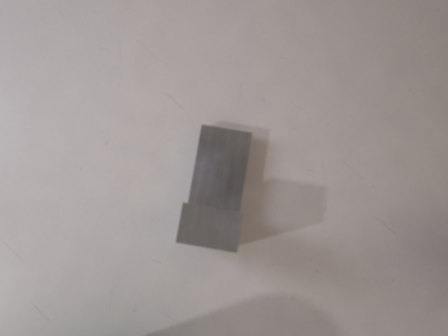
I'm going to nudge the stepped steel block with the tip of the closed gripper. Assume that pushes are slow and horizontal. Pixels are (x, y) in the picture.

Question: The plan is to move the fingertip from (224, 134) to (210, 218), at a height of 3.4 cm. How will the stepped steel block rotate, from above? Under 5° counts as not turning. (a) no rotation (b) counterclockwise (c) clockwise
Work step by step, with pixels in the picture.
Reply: In the picture, it goes mostly down.
The center of mass is at (214, 204).
The push's line passes through the center of mass.
Pushing down, through the center of mass, slides it with almost no turn.
Answer: a
